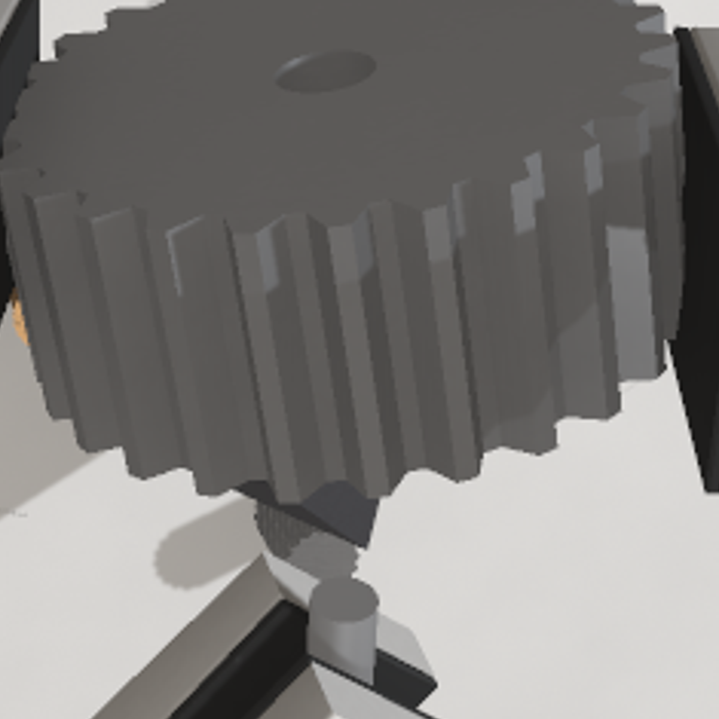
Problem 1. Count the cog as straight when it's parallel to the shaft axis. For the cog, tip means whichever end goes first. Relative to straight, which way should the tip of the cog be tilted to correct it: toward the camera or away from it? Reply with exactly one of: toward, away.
away
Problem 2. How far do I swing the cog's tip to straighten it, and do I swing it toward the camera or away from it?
4°, away from the camera
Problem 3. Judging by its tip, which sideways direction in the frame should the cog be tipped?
Left
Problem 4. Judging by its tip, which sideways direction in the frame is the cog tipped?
Right
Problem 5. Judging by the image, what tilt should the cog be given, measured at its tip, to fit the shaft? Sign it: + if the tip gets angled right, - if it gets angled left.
-10°
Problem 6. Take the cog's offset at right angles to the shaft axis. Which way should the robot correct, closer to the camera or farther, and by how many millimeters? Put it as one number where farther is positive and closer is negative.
+0.7 mm
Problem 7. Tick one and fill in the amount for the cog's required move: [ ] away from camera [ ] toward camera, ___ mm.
Away from camera, 0.7 mm
